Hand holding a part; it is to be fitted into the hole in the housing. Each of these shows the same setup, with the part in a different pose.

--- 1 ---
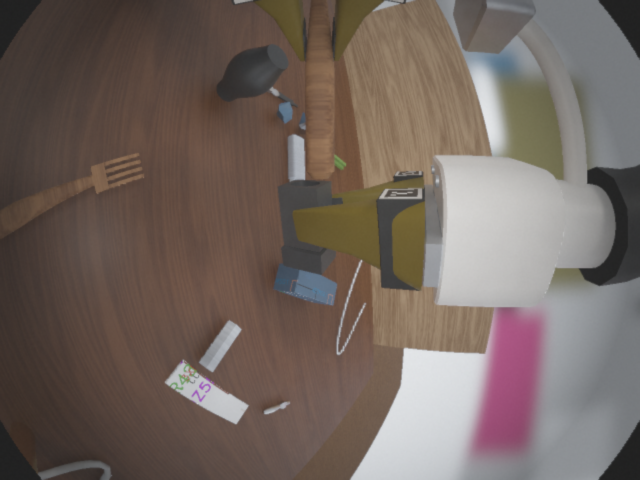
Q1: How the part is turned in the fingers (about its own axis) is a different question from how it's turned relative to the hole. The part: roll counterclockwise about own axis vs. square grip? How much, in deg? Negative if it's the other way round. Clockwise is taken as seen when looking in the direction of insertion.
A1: -7
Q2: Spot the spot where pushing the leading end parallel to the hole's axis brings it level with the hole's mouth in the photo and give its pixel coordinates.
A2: (320,181)
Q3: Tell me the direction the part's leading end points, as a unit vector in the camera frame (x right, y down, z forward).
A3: [0.01, 0.89, 0.46]

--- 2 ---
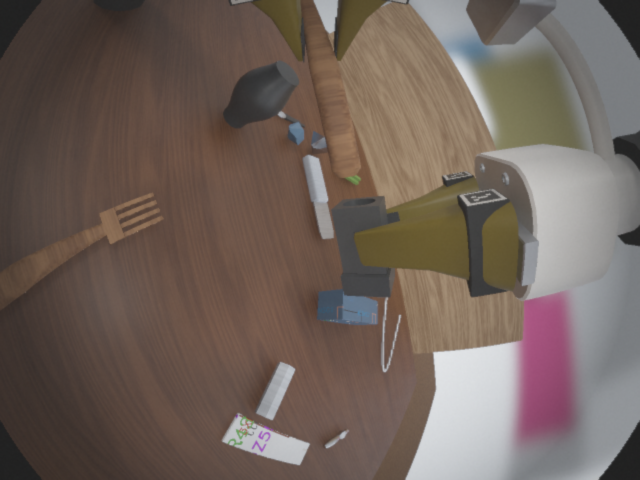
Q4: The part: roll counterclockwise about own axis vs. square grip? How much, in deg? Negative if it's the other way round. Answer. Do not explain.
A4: -1
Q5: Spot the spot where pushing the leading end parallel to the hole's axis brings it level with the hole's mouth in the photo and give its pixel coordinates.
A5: (352,199)
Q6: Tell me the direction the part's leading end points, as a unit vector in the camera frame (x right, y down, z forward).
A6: [0.21, 0.91, 0.36]

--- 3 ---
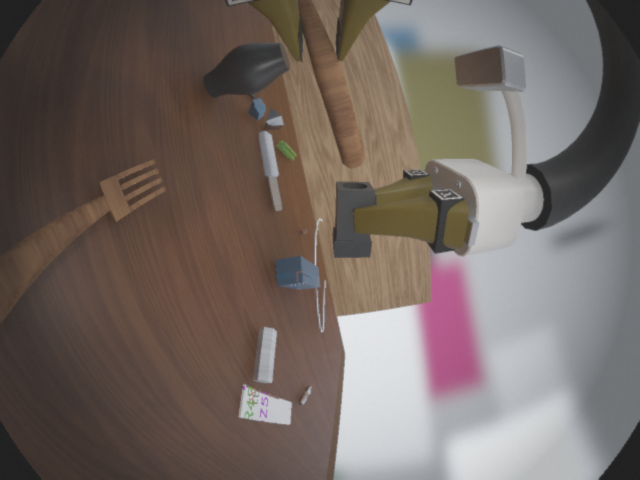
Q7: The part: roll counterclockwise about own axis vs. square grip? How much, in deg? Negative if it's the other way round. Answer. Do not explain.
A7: 8
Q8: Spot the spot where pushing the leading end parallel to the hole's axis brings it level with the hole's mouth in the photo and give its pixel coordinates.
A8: (354,185)
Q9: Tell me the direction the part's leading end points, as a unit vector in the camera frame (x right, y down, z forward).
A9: [0.30, 0.69, 0.66]

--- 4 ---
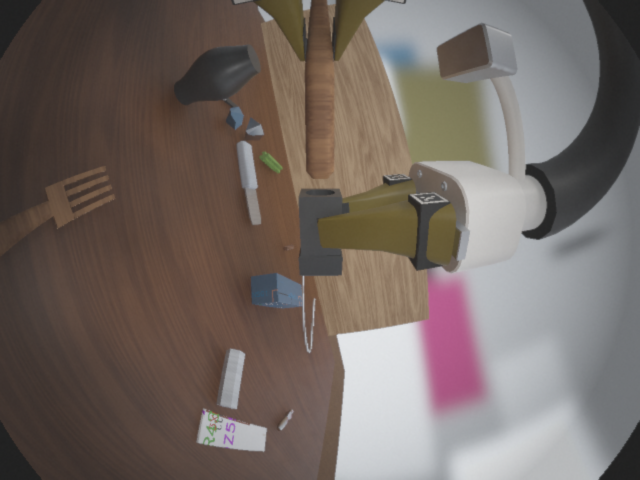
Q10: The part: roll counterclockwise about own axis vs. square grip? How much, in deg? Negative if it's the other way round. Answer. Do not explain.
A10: 0
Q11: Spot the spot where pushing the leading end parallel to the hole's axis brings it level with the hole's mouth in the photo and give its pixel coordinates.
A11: (320,192)
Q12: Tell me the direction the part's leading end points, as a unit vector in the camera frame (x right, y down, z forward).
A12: [0.01, 0.89, 0.46]

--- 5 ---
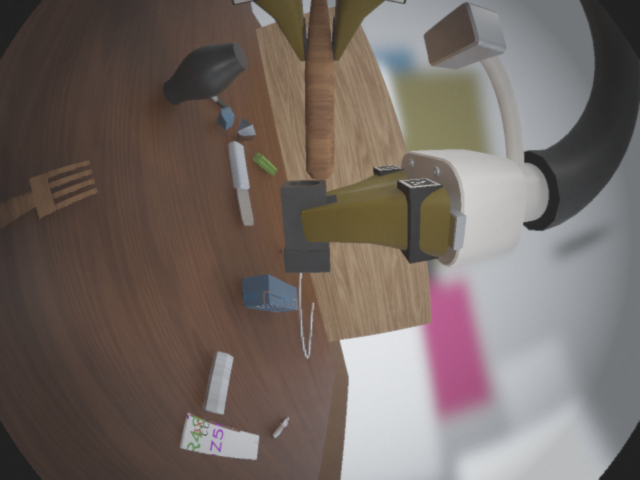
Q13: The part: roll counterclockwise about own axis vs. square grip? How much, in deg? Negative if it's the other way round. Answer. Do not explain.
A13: 0
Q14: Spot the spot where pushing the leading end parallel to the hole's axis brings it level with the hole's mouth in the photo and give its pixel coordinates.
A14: (320,181)
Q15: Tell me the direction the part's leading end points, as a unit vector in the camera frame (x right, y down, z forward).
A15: [0.01, 0.89, 0.46]
